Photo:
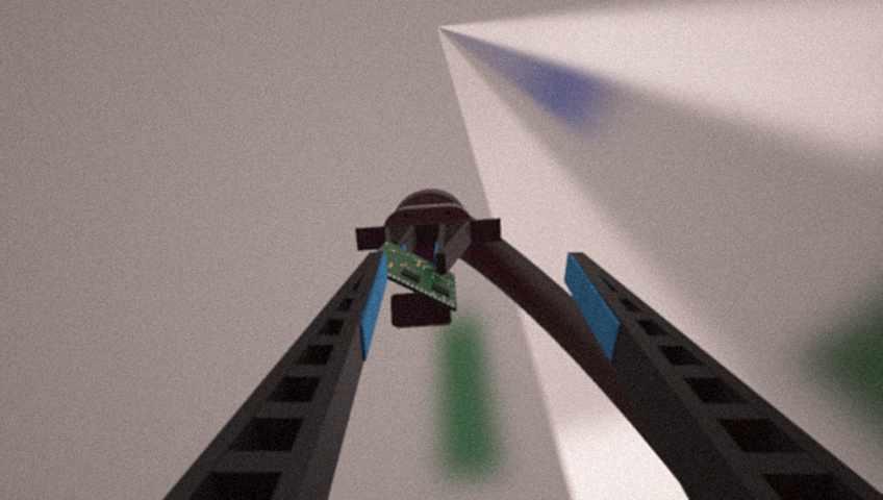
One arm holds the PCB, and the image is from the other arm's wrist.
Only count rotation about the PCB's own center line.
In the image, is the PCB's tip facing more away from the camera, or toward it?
toward

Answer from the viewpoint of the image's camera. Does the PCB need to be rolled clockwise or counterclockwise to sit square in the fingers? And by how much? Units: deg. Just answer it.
30.5 deg counterclockwise

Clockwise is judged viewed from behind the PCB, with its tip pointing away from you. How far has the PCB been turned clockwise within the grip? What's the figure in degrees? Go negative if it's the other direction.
-30.5
